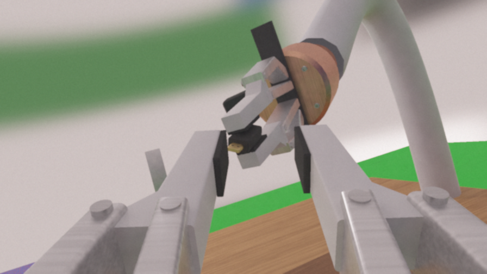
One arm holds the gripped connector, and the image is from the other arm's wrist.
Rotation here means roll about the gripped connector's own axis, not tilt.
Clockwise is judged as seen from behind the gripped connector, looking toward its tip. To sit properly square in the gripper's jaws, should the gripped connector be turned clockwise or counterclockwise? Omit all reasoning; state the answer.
clockwise
